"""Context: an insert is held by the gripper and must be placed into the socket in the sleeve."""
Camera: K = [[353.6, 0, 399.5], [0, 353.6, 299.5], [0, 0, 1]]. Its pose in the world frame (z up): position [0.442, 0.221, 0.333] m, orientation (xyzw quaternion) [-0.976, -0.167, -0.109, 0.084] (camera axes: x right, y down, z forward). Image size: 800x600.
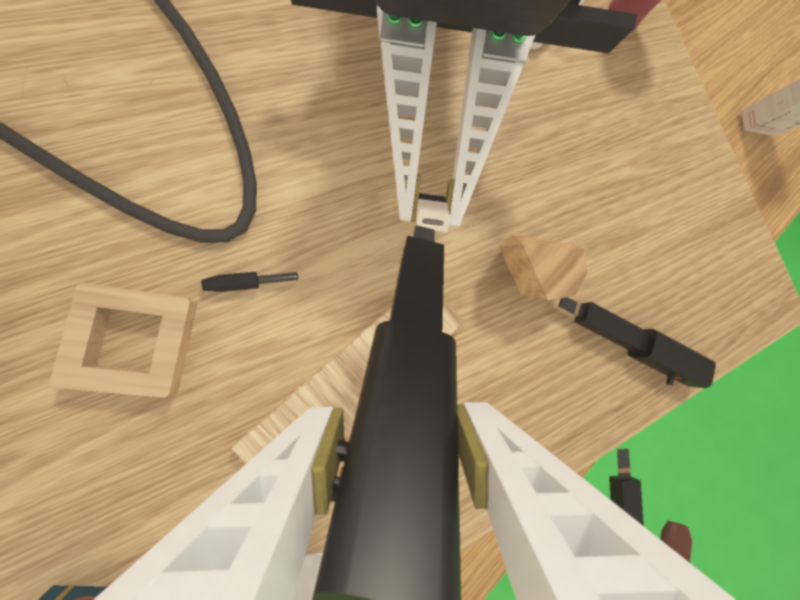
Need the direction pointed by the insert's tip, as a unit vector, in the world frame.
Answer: [0.03, 0.77, -0.63]
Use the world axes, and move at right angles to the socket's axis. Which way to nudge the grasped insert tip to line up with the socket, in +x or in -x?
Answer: +x
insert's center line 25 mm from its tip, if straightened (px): (426, 262)
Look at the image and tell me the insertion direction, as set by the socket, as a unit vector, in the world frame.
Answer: [0.00, 0.69, -0.72]
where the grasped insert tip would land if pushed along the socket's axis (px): (424, 218)
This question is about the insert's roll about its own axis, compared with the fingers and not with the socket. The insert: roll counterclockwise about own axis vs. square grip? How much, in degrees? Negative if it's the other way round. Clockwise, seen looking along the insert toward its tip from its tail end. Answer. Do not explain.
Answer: -13
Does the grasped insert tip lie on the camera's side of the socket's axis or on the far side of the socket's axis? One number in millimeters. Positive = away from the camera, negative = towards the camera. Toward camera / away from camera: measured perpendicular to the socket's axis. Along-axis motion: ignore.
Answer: -1.7
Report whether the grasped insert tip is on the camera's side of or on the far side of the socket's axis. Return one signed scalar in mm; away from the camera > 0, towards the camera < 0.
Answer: -1.7
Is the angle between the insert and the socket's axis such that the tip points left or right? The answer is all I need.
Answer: right
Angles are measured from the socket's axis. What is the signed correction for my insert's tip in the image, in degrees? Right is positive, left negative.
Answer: -5°
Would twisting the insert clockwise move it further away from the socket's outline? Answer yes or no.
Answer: Yes
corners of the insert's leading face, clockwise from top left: (415, 224), (435, 229), (434, 233), (414, 228)
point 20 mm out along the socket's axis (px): (435, 245)
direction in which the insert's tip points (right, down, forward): [0.11, -0.63, 0.77]
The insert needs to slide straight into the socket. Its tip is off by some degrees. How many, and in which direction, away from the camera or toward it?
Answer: 5 degrees, toward the camera.
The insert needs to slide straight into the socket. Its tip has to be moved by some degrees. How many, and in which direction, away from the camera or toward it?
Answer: 5 degrees, away from the camera.
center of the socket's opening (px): (433, 222)
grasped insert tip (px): (424, 229)
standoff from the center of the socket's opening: 9.8 mm
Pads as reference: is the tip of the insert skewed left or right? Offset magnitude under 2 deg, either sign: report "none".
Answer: right
